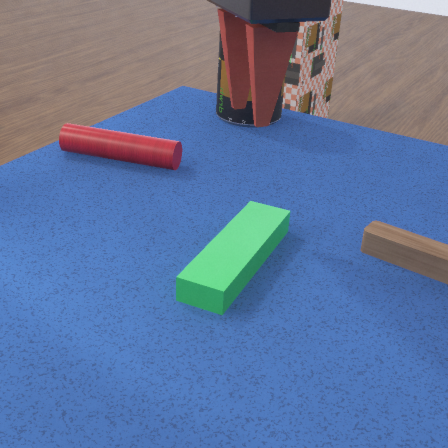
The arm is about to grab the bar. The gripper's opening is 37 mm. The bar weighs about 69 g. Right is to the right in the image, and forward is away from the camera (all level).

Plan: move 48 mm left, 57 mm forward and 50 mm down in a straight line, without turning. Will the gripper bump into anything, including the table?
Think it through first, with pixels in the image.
Path of the gripper's tip: (249, 117) to (187, 146)
Height above the table: 88 mm to 39 mm
Nothing is in the way.
Answer: No
